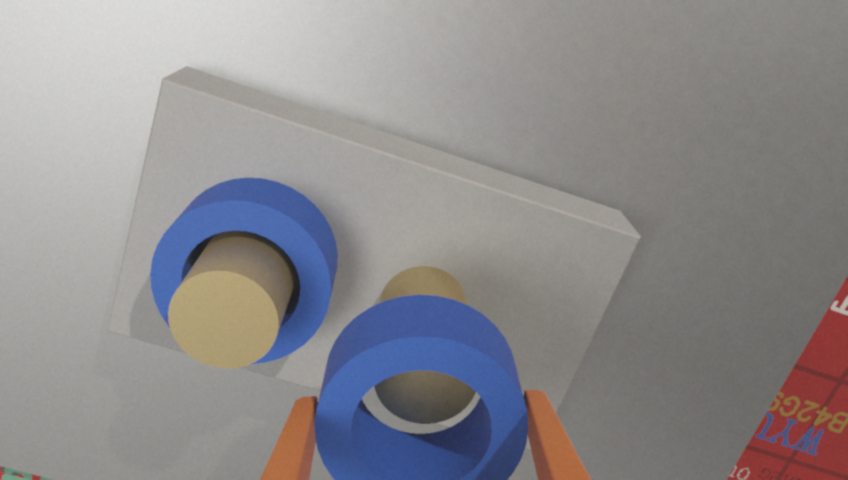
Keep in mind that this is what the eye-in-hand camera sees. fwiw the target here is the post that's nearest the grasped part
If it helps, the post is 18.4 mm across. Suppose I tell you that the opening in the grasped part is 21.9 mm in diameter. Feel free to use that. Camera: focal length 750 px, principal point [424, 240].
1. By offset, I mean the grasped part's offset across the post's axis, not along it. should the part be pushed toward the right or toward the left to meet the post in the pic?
toward the right
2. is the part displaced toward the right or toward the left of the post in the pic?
toward the left
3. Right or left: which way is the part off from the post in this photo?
It's off to the left.
